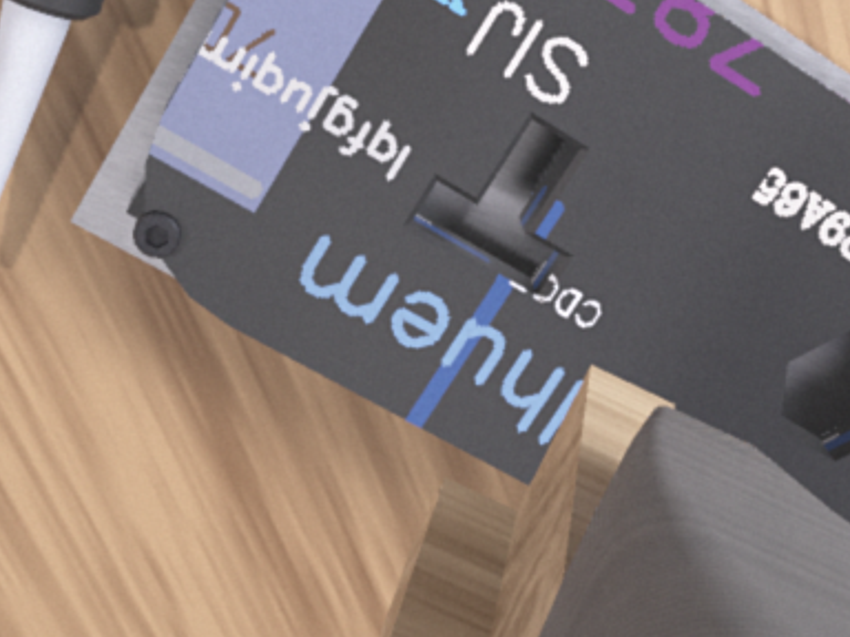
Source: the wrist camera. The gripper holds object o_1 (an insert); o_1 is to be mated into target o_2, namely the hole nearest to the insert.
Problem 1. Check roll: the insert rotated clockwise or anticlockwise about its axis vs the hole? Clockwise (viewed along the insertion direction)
anticlockwise
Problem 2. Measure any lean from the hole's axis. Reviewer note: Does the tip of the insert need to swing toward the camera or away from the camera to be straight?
The tip needs to swing 8° toward the camera.
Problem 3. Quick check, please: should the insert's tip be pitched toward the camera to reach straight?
Yes
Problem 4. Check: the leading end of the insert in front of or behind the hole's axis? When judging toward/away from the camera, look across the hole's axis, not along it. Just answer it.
in front
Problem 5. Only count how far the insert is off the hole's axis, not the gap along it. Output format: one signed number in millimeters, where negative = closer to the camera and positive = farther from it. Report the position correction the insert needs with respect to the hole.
4
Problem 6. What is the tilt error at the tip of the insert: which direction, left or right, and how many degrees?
Right, 9°
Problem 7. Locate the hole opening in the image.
[515, 200]
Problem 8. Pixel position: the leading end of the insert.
[578, 486]
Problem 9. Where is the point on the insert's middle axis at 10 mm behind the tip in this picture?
[570, 544]
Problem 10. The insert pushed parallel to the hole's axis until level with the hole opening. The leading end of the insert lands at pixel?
[472, 174]
